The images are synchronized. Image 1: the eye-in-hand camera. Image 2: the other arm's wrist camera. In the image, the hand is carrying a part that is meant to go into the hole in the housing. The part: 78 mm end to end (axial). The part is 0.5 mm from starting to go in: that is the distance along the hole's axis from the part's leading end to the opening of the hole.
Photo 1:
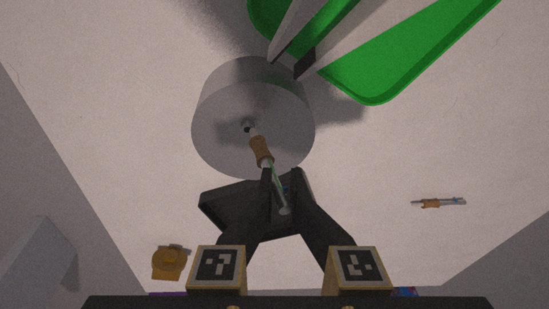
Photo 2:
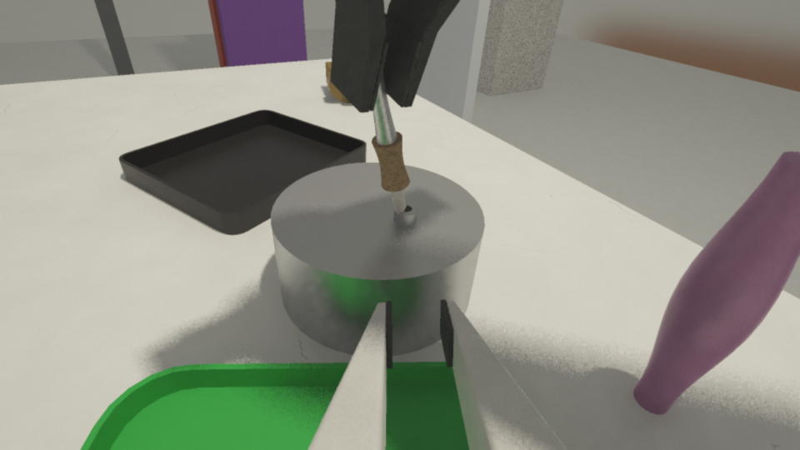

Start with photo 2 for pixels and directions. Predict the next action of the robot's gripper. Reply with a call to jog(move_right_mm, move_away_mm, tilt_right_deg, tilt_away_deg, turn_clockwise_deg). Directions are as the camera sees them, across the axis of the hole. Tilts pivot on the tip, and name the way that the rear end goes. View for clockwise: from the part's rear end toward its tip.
jog(2.2, 2.8, 11, 9, 0)
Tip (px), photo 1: (251, 129)
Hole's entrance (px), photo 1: (247, 129)
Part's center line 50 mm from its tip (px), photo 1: (271, 175)
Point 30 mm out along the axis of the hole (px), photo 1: (246, 156)
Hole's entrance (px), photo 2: (405, 208)
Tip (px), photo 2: (400, 210)
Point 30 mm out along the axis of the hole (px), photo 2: (410, 148)
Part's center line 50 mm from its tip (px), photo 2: (381, 111)
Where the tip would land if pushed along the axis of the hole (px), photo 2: (400, 211)
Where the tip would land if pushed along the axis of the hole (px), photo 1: (251, 129)
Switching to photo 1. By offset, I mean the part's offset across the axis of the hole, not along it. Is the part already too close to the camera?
Yes
